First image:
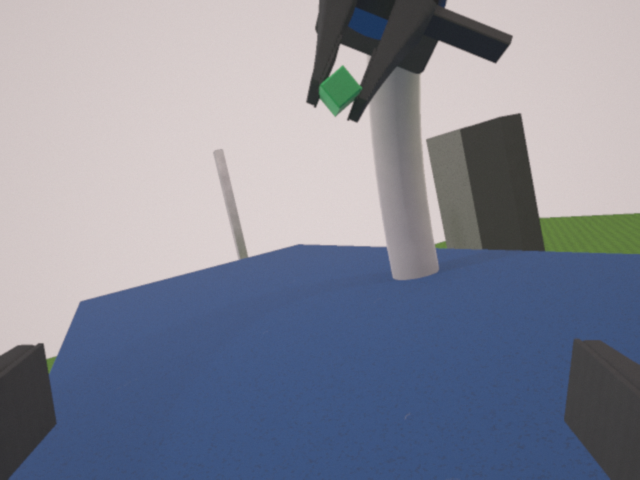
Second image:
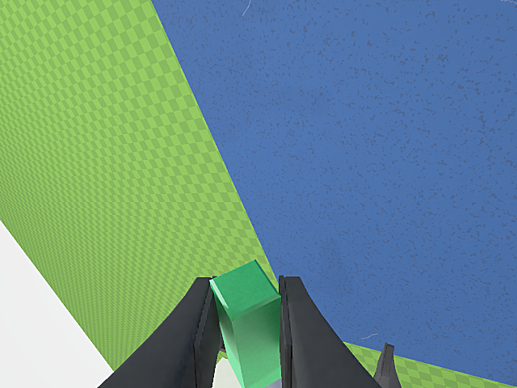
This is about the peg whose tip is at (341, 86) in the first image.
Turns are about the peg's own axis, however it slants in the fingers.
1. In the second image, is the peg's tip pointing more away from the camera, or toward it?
away
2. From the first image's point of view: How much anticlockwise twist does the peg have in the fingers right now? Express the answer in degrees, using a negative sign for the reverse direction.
-28
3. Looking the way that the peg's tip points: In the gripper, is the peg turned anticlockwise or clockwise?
anticlockwise
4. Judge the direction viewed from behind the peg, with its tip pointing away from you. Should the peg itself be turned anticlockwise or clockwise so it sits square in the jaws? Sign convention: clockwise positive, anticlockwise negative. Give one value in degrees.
28
